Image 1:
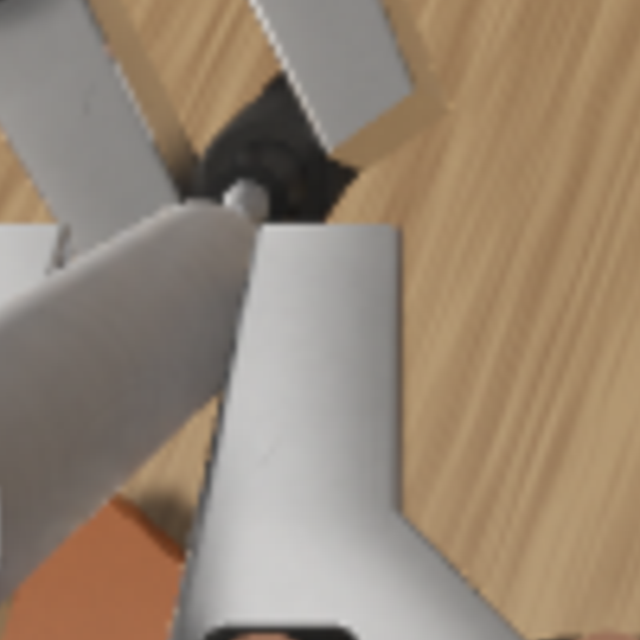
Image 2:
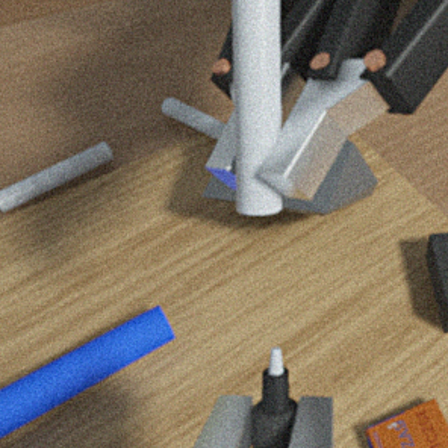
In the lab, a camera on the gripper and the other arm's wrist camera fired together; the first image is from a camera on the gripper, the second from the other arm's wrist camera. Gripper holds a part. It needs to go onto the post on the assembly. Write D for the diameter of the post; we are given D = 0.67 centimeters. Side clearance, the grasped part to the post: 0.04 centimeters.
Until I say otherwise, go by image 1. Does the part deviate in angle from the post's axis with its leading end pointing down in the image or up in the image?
down
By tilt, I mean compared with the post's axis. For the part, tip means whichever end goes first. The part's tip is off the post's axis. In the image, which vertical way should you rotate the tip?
Up
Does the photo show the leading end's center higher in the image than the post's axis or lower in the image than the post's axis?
higher
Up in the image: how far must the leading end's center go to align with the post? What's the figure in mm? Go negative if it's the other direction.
-2.1
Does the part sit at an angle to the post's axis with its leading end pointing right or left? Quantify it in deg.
right, 2 degrees
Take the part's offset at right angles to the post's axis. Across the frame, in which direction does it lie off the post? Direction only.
right
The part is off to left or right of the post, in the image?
Right
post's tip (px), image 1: [232, 221]
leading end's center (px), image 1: [194, 294]
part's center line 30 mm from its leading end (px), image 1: [49, 403]
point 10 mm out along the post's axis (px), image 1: [206, 252]
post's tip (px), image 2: [275, 348]
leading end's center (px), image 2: [259, 210]
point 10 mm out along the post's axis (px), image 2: [275, 306]
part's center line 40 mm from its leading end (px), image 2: [256, 30]
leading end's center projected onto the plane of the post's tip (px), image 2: [259, 348]
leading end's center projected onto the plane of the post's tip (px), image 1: [281, 189]
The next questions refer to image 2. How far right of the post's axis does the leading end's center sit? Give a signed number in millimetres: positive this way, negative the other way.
-3.7
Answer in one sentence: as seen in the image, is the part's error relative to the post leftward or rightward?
Its error is leftward.
